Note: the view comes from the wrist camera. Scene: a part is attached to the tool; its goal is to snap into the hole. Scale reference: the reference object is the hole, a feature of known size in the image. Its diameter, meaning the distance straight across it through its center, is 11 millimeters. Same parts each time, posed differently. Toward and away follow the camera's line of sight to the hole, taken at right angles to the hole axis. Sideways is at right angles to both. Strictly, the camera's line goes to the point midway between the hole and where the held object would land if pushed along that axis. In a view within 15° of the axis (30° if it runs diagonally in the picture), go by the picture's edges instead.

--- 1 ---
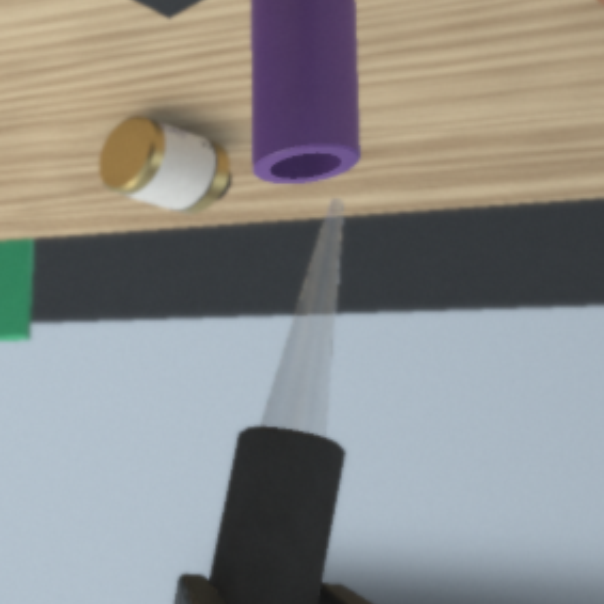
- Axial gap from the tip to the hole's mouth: 6 mm

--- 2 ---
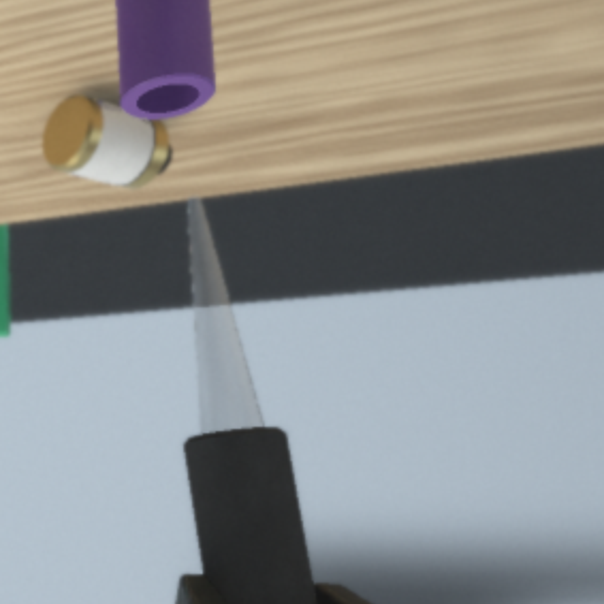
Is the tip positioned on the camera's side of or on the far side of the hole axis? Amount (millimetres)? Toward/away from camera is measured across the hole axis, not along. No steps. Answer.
Camera's side, 2 mm
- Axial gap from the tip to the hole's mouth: 21 mm

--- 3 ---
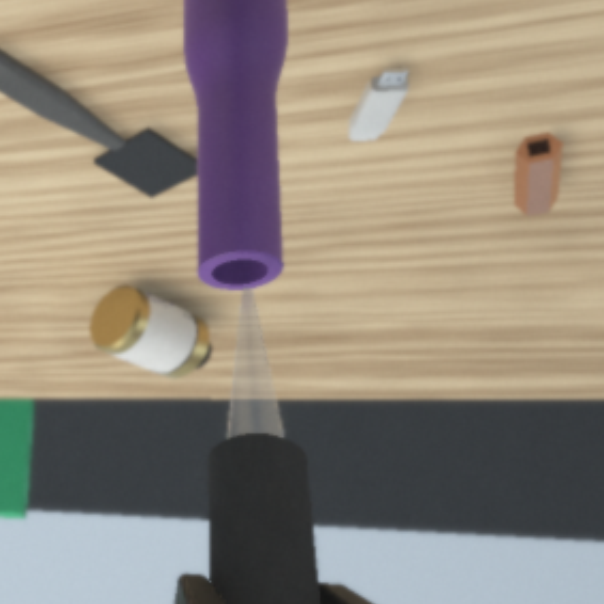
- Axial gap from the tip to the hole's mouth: 4 mm

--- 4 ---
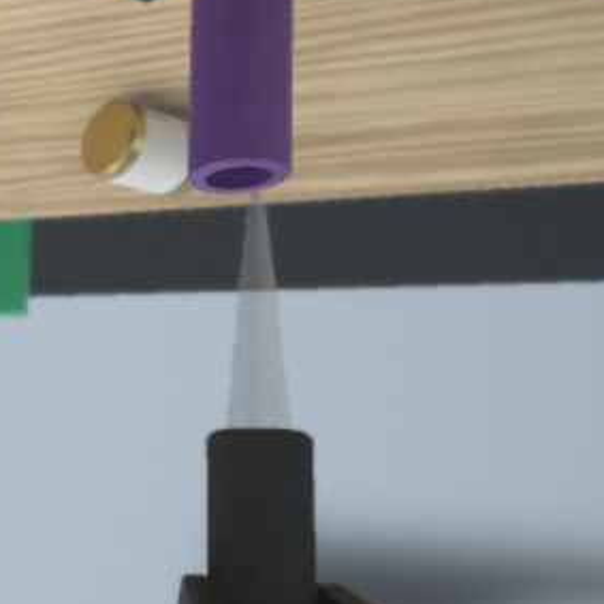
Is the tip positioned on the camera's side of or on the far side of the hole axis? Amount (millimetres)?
Far side, 2 mm
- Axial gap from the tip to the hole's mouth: 2 mm

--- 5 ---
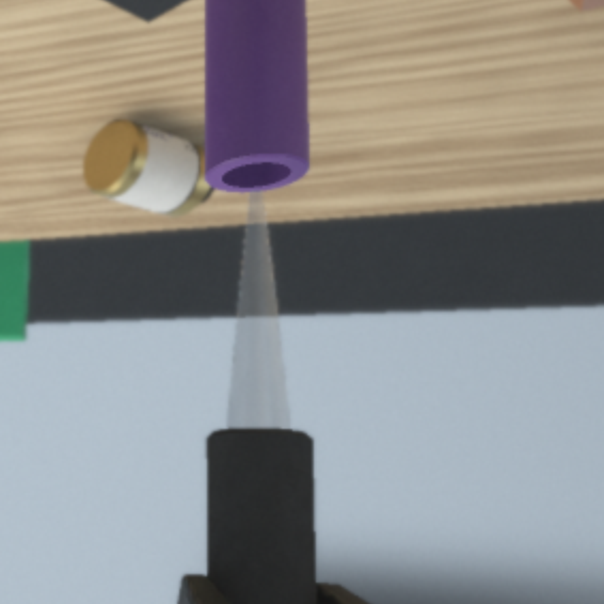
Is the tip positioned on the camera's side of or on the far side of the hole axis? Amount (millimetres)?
0 mm
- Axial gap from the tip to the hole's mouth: 3 mm

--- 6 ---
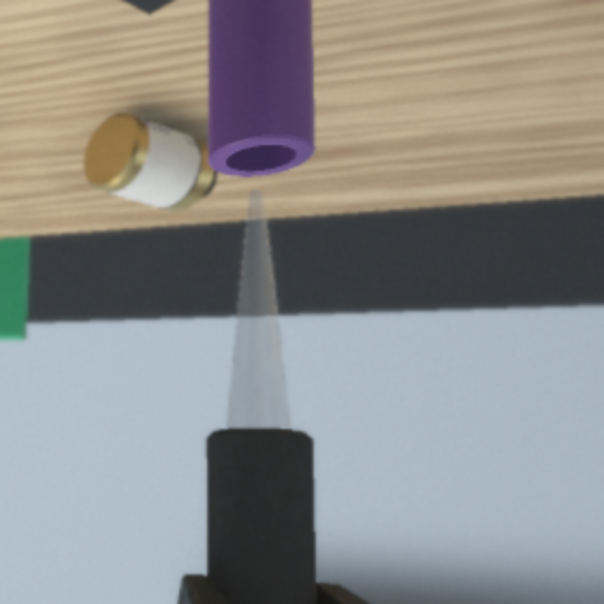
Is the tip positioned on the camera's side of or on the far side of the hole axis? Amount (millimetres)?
Far side, 2 mm
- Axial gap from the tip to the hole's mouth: 5 mm

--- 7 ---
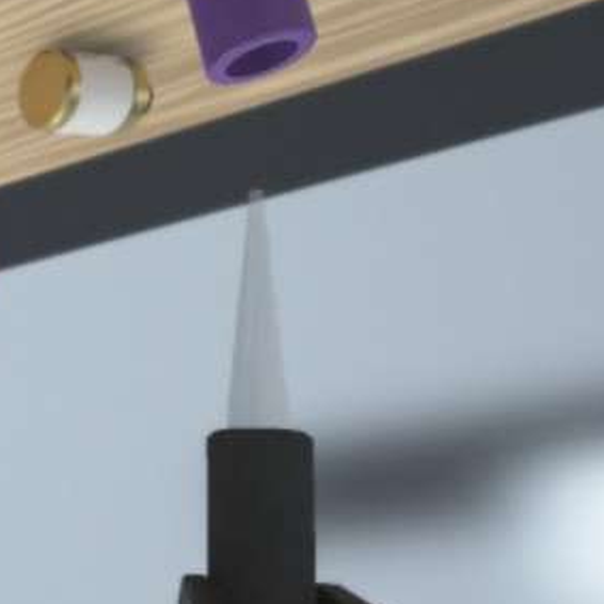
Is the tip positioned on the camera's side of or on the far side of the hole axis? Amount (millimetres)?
Far side, 13 mm
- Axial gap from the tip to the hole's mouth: 18 mm

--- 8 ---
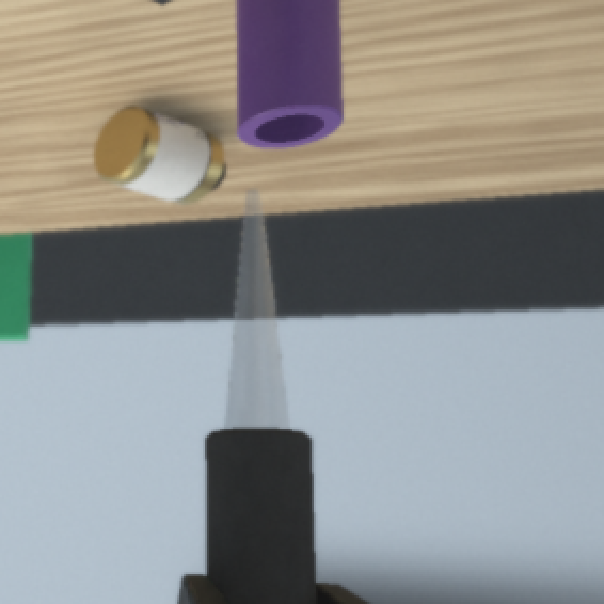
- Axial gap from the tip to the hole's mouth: 12 mm
